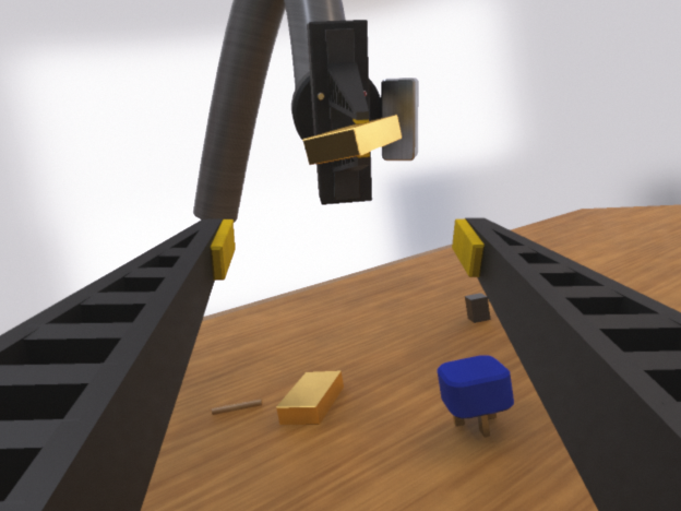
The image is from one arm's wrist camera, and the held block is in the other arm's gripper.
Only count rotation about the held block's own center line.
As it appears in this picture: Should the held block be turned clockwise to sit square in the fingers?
Yes
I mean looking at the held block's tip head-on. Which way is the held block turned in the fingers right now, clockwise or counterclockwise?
Counterclockwise
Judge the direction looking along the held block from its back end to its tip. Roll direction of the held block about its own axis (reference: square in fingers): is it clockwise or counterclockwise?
Clockwise
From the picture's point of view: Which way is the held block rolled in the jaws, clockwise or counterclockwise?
Counterclockwise
